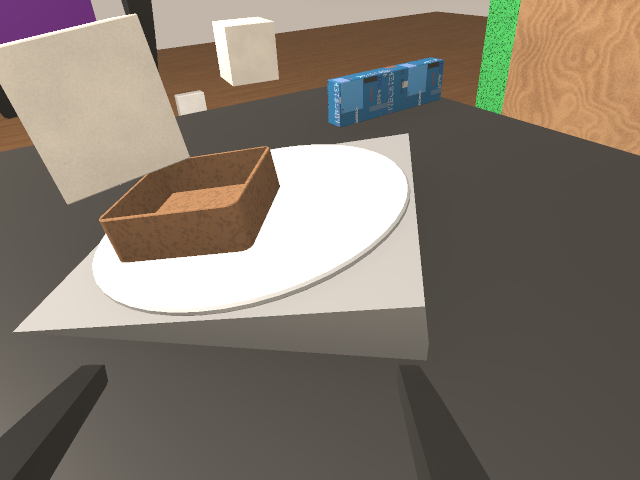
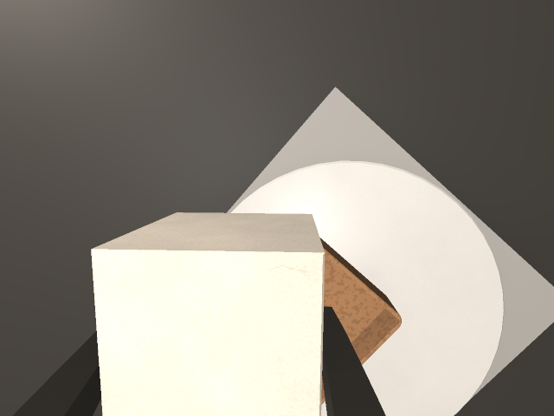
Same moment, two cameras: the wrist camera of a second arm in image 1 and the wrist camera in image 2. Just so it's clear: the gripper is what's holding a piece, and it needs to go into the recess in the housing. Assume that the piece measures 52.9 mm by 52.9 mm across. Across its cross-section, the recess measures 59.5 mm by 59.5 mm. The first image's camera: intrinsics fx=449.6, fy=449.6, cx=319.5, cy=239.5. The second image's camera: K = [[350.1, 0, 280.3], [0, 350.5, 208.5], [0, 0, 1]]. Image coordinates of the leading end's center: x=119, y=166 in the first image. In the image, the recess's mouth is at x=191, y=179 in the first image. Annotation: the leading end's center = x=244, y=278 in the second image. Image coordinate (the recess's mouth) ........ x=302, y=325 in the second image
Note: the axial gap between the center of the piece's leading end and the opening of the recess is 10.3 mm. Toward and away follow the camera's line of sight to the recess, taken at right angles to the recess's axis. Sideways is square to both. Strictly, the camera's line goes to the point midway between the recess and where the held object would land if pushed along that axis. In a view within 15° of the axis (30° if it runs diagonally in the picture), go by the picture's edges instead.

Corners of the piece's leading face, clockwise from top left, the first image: x=55, y=174, x=158, y=137, x=190, y=158, x=67, y=205
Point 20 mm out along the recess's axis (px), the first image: x=175, y=138
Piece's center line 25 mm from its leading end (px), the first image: x=95, y=114
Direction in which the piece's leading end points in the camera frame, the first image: [0.20, 0.83, 0.51]
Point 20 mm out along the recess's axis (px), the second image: x=303, y=349
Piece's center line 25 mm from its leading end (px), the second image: x=233, y=303
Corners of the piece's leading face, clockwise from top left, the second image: x=176, y=212, x=311, y=213, x=309, y=342, x=181, y=339
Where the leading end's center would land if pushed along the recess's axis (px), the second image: x=247, y=270
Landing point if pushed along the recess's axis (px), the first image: x=128, y=186
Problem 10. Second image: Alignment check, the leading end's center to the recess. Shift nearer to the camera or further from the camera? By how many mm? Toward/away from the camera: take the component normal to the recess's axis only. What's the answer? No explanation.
Further, 20.9 mm
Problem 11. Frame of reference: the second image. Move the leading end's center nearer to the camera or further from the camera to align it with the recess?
Further
